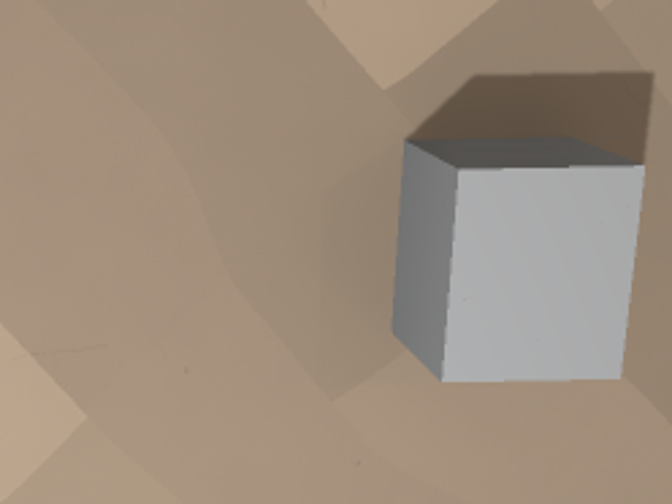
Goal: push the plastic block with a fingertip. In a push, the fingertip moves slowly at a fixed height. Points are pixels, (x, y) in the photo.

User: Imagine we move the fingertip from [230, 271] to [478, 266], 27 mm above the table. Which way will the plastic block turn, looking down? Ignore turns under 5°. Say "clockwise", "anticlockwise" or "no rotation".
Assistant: no rotation
